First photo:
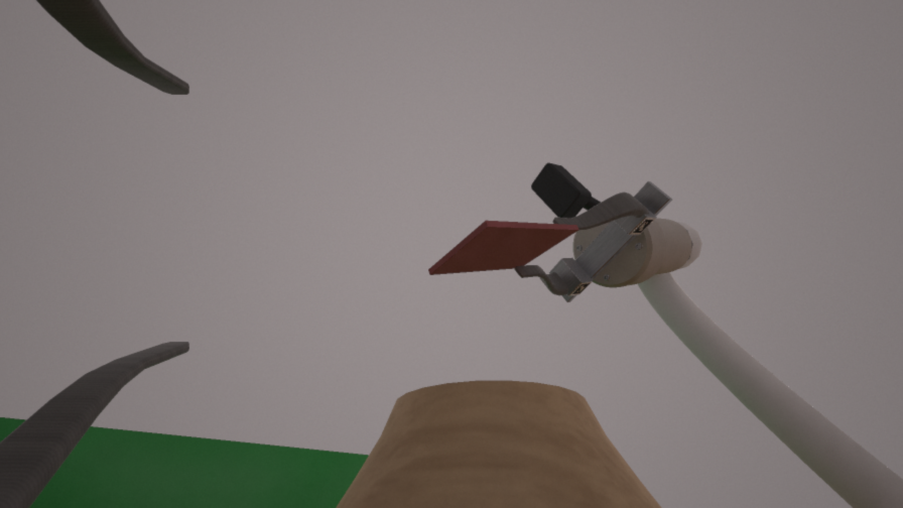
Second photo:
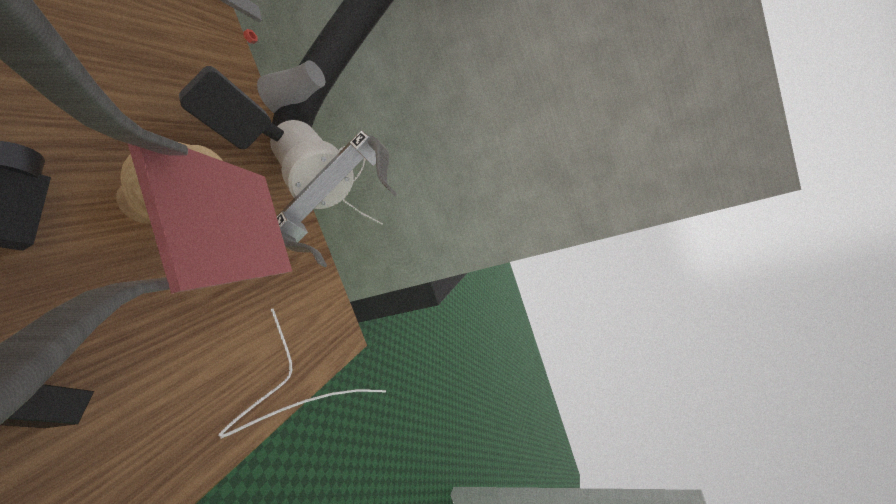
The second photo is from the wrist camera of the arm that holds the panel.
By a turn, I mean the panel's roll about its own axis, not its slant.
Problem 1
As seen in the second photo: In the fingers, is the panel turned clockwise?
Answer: No
